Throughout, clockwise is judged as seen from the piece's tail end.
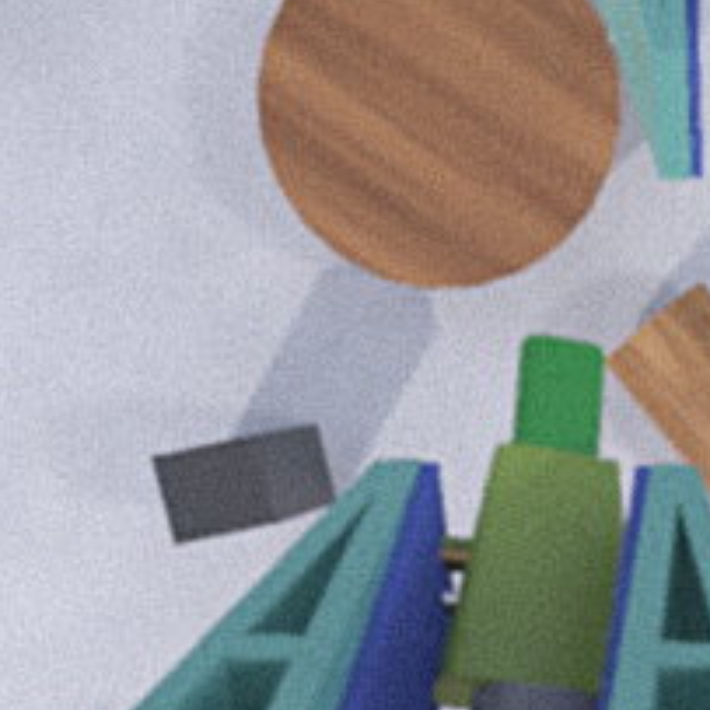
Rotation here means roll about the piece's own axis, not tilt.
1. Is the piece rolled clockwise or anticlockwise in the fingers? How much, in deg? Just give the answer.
Clockwise, 17.9°
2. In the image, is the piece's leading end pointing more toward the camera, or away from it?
Away
